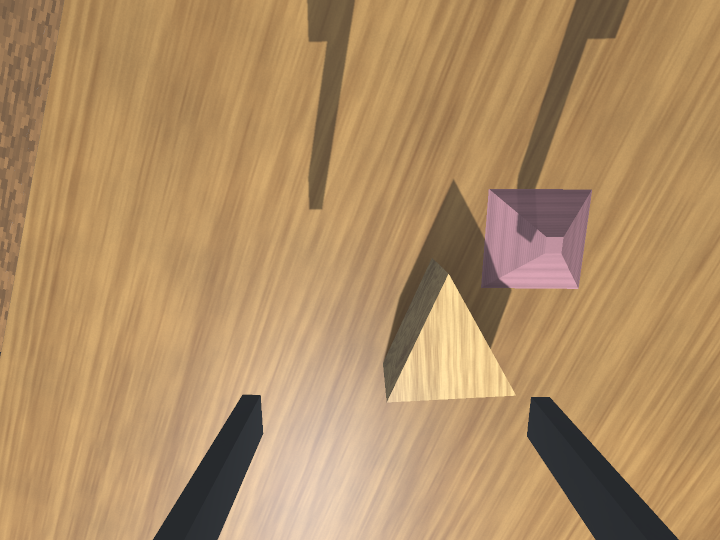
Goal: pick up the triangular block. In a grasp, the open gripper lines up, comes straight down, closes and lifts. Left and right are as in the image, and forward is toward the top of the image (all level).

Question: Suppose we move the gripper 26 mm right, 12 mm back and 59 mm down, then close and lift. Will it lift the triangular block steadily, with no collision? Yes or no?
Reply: Yes
